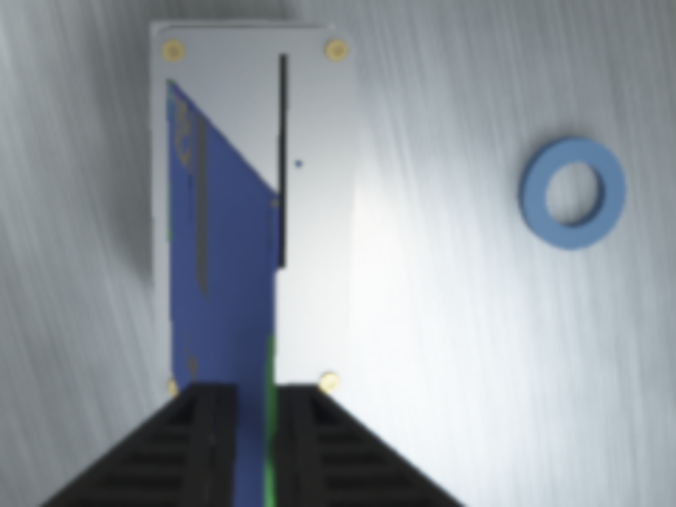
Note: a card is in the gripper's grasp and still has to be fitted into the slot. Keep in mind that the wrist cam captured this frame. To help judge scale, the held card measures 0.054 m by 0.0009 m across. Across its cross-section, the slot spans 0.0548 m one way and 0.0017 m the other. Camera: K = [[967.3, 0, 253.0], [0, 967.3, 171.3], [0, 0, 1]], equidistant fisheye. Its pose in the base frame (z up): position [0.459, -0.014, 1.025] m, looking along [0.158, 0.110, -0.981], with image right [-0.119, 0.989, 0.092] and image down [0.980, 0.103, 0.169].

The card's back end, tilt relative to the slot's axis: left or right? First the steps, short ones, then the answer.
Tip at (170,229)
50 mm back along its center line: (212,334)
If it were straight, that would be at (173,319)
The difference has a component of 38.7 px right
At about 7.82 px/mm, that's 38.7 / 7.82 = 4.9 mm
Its back end leans asin(4.9 / 50) = 6° that way, so its tip points left
Answer: right

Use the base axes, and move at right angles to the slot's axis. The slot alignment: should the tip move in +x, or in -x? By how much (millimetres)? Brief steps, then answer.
Move right ≈ 28.9 mm, along [-0.12, 0.99, 0.00]
Move down in the image ≈ 0.5 mm, along [0.99, 0.12, 0.00]
x: 28.9 × -0.12 + 0.5 × 0.99 = -3.0 mm
Answer: -x, 3.0 mm

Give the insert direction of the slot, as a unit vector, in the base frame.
[0.00, 0.00, -1.00]

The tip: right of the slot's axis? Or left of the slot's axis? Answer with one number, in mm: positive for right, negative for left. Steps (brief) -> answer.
Tip at (170,229), slot at (282,163)
Gap along the axis ≈ 72.7 mm
Pushed straight in, it lands at (168,163)
Its miss has a component of 114.5 px left
Scale that way ≈ 3.96 px/mm
Offset = 114.5 / 3.96 = 28.9 mm
Answer: -28.9

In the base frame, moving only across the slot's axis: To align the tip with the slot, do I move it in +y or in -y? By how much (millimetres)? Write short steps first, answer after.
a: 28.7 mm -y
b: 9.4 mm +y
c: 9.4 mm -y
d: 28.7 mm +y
Move right ≈ 28.9 mm, along [-0.12, 0.99, 0.00]
Move down in the image ≈ 0.5 mm, along [0.99, 0.12, 0.00]
y: 28.9 × 0.99 + 0.5 × 0.12 = 28.7 mm
Answer: d

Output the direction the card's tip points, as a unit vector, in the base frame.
[-0.03, -0.10, -0.99]

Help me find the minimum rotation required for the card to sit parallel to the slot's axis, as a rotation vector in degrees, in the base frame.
[6, -2, 0]

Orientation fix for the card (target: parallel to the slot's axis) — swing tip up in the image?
no

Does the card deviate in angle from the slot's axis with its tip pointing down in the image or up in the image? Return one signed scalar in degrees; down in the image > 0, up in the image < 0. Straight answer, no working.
-3
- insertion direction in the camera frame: [-0.09, -0.17, 0.98]
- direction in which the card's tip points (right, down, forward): [-0.19, -0.21, 0.96]
